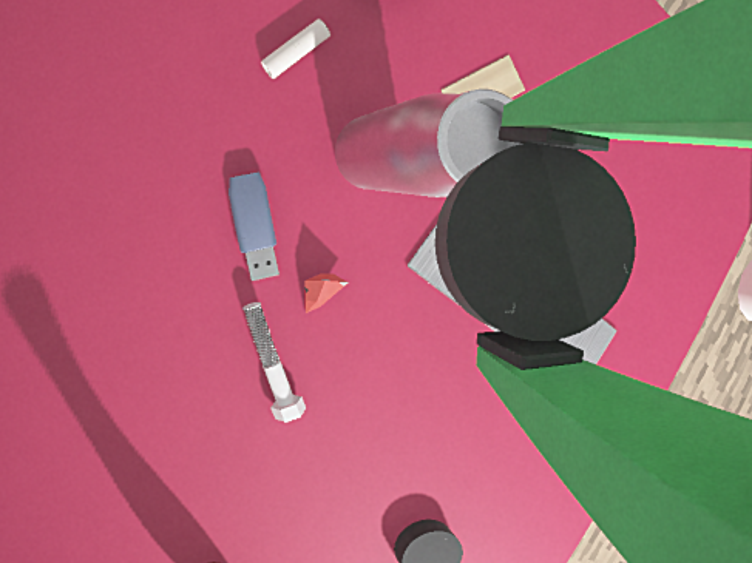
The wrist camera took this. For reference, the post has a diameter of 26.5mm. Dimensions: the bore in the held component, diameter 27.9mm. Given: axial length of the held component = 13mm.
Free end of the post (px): (486, 140)
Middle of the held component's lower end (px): (523, 242)
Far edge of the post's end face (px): (530, 143)
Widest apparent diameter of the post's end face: 99 px
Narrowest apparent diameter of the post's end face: 89 px
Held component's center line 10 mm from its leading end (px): (540, 241)
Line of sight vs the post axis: 25°
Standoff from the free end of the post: 45 mm
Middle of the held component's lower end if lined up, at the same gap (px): (589, 130)
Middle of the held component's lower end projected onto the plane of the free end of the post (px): (434, 223)
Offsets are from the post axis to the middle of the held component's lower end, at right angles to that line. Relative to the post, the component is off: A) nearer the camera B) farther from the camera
A
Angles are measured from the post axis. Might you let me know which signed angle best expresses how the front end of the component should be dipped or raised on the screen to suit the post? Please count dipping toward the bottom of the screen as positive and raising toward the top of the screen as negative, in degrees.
-7°
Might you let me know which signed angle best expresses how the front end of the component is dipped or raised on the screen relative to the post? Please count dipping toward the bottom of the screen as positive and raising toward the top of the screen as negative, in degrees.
+7°
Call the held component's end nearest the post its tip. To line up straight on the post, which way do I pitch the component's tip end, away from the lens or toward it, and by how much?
Toward the lens, 12°
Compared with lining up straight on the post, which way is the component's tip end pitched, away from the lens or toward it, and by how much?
Away from the lens, 12°
